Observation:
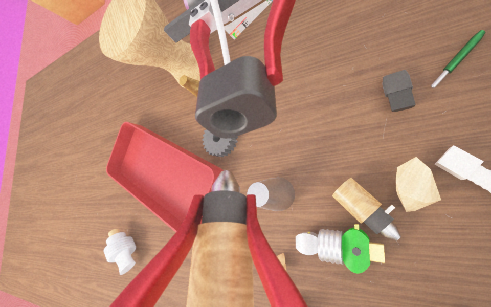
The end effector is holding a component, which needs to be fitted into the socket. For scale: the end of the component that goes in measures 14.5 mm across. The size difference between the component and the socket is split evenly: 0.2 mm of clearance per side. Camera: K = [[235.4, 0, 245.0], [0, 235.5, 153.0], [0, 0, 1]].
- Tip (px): (226, 173)
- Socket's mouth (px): (228, 122)
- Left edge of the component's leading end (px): (220, 172)
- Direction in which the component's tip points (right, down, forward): [0.00, -0.87, 0.50]
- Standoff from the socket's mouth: 8.1 mm
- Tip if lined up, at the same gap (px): (227, 138)
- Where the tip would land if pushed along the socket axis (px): (227, 159)
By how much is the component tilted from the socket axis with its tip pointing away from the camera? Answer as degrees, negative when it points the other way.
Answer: 0
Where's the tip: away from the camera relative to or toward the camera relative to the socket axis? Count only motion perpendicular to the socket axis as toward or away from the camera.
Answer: Away
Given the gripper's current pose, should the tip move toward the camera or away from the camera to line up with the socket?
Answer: Toward
